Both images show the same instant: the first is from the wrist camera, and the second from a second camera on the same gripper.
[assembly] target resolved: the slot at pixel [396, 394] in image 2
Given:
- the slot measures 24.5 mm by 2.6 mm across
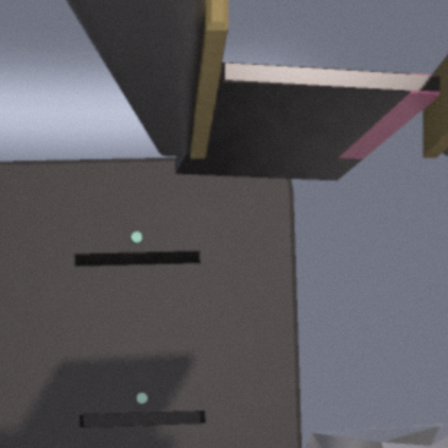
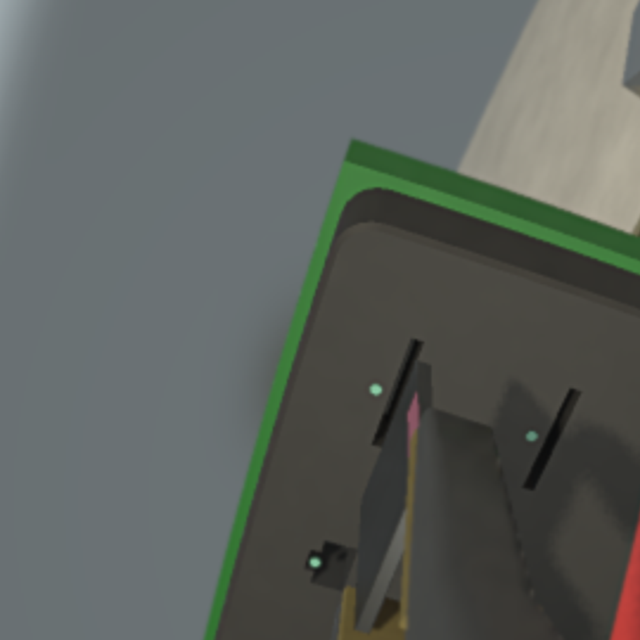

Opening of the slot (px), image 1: (137, 258)
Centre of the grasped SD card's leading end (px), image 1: (256, 170)
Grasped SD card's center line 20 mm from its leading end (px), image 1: (299, 119)
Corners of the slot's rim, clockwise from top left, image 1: (74, 253), (200, 250), (200, 263), (74, 266)
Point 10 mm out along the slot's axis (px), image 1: (137, 247)
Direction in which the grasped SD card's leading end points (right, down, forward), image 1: [-0.14, 0.00, 0.99]
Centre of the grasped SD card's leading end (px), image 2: (394, 433)
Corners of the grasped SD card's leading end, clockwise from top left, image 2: (416, 359), (430, 364), (374, 503), (361, 498)
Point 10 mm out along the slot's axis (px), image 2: (394, 423)
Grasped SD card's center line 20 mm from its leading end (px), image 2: (393, 505)
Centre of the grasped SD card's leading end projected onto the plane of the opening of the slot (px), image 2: (404, 309)
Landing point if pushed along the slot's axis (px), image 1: (224, 234)
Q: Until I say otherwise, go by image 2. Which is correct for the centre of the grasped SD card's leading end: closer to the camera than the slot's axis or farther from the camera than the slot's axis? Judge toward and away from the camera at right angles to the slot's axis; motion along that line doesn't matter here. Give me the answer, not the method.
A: Closer
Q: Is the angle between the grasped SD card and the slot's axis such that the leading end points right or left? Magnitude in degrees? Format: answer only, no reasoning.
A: 1° left
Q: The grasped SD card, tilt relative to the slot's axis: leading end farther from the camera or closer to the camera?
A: Farther
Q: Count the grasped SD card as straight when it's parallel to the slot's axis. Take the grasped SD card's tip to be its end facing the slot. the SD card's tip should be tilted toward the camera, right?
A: yes
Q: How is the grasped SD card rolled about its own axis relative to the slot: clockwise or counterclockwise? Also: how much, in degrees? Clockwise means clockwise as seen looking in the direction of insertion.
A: 2° clockwise
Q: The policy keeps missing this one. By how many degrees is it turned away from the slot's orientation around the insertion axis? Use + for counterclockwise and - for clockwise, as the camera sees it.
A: -2°
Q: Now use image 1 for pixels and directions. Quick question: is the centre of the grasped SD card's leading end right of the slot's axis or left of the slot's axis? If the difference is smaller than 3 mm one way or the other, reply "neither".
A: Right
